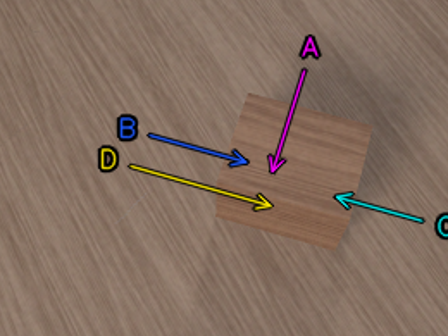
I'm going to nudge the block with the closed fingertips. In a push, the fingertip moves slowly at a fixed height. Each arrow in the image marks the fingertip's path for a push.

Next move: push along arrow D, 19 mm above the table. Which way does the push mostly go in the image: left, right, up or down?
right

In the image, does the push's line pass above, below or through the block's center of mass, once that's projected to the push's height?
Below it

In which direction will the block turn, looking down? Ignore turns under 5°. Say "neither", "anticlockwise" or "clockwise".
anticlockwise
